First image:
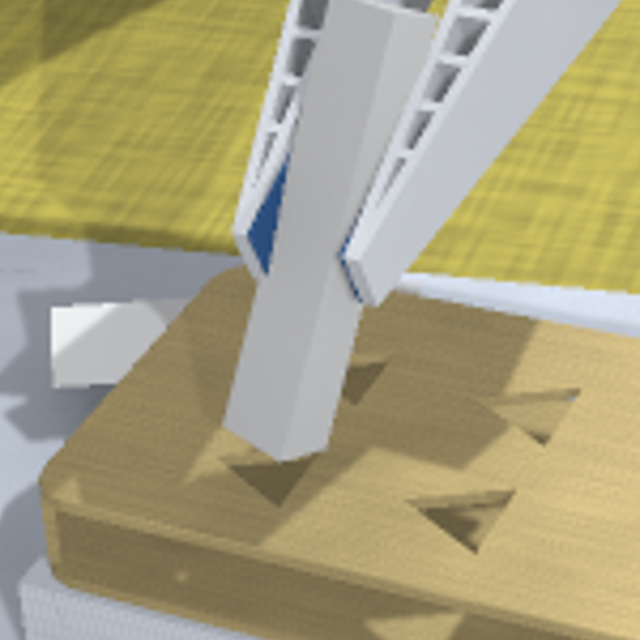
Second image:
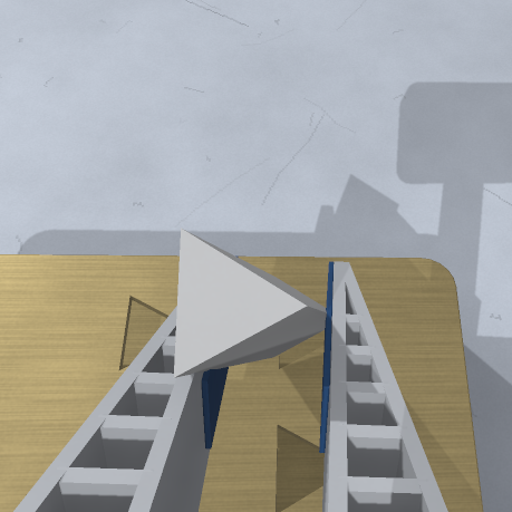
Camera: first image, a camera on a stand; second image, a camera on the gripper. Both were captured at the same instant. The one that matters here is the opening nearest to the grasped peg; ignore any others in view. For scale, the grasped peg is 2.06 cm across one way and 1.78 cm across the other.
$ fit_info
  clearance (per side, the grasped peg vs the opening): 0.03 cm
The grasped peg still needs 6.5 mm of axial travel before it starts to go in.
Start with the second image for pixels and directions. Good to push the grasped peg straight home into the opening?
Not yet. Swing the grasped peg's tail end 7° to the right and 26° further from the camera, pivoting on its bottom. Twist it 3° anticlockwise, as seen from its tail end. Shift the grasped peg 1 mm to the right and 1 mm nearer to the camera. Then push it straight in.
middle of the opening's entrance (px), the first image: (272, 469)
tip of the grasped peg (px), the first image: (276, 445)
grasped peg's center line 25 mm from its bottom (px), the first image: (308, 320)
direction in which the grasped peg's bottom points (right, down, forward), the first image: [-0.23, 0.94, 0.27]
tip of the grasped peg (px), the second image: (298, 317)
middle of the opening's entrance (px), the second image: (303, 331)
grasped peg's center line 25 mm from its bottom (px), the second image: (284, 315)
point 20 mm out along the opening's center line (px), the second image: (303, 294)
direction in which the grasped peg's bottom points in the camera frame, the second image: [0.01, 0.07, 1.00]
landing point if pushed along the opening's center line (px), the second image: (298, 329)
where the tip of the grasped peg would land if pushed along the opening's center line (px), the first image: (278, 473)
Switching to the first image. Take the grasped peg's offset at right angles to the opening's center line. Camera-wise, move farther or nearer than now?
Farther
